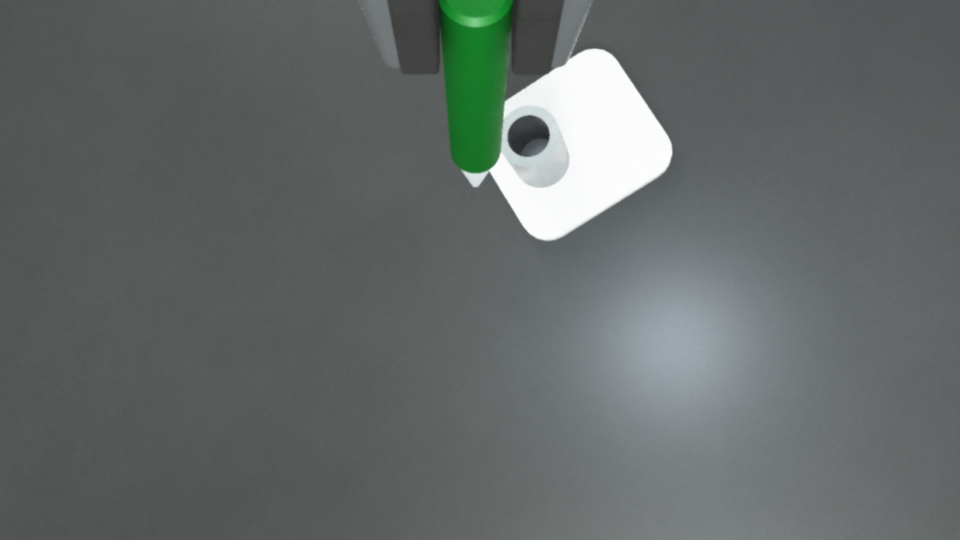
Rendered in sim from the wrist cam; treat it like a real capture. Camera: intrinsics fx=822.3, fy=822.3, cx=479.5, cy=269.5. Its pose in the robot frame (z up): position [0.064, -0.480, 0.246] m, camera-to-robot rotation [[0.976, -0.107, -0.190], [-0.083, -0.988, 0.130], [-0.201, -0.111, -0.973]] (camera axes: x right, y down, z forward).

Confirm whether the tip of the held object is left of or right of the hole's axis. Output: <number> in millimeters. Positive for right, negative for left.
-14.2

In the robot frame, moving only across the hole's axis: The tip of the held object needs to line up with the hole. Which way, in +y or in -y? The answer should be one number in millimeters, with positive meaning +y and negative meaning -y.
11.0

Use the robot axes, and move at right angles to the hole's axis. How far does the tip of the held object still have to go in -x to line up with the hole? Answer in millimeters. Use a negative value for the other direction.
-15.2

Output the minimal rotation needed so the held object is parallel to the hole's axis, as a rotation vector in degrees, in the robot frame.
[6, -12, 0]

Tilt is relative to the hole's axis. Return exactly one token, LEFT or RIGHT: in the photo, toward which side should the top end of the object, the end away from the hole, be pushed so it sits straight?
LEFT

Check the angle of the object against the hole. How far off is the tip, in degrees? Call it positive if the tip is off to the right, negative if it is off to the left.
-12°

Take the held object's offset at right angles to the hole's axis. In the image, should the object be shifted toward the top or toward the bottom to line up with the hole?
Toward the top

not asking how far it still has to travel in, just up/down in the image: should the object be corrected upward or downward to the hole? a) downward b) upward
b

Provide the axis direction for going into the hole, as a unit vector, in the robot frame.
[0.00, 0.00, -1.00]

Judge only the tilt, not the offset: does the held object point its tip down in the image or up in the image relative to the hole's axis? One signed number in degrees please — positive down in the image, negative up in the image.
6

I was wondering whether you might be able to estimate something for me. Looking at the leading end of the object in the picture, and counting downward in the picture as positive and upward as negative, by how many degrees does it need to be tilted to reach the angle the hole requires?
-6°
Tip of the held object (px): (475, 183)
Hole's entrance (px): (528, 136)
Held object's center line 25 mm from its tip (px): (475, 148)
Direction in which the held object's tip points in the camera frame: [-0.01, 0.23, 0.97]
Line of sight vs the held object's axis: 19°
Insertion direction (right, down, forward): [0.20, 0.11, 0.97]

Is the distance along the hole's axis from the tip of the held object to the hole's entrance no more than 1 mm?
Yes
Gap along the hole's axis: 0.4 mm
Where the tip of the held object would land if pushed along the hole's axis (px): (475, 183)
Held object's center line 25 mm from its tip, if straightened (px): (453, 160)
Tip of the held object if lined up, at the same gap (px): (528, 135)
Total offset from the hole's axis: 18.7 mm
